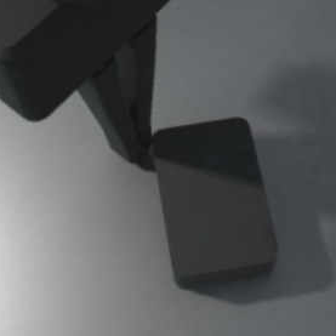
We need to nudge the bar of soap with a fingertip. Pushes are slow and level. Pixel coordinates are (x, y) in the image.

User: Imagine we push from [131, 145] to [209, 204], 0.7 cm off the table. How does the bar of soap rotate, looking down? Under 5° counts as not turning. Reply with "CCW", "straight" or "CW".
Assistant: CW
